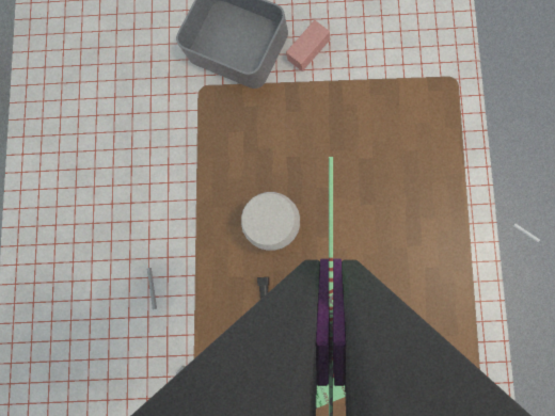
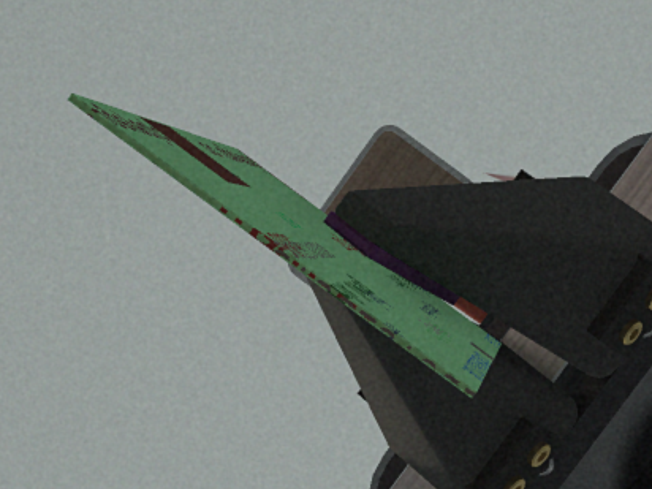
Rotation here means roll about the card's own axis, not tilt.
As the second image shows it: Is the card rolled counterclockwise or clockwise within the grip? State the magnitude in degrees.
0.0 degrees

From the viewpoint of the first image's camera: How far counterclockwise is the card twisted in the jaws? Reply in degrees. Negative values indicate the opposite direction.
0.0

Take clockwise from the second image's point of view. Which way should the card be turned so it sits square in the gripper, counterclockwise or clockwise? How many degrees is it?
0.0 degrees

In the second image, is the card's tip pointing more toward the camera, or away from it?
toward
